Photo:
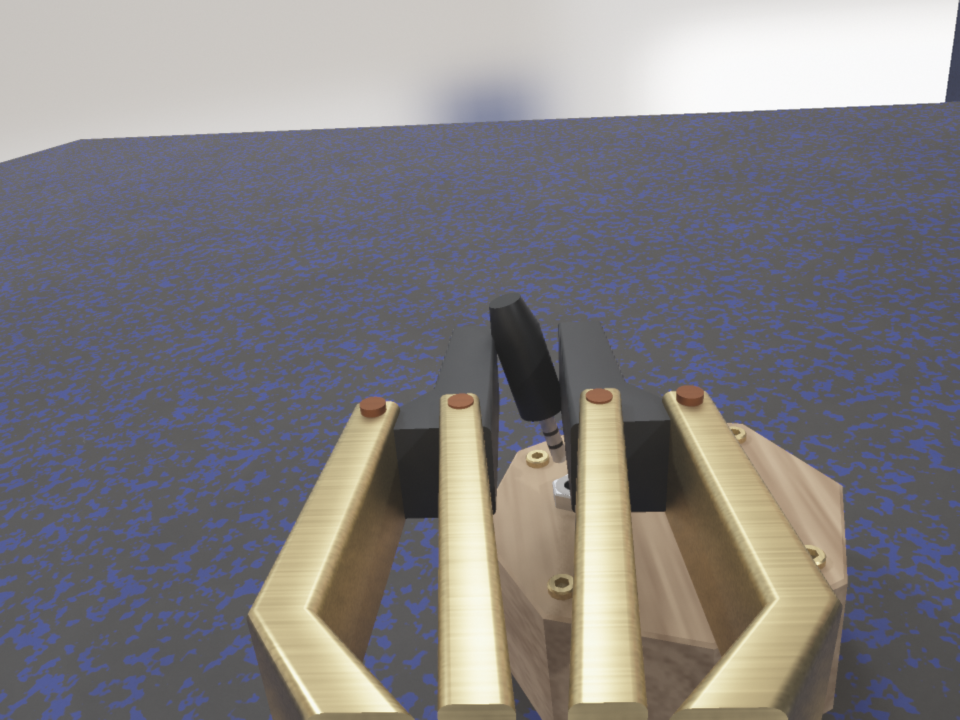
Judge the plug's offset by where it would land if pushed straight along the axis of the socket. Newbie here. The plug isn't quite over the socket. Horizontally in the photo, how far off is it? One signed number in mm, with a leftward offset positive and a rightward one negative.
+2 mm
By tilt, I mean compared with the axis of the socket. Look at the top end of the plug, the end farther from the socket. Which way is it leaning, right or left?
Left
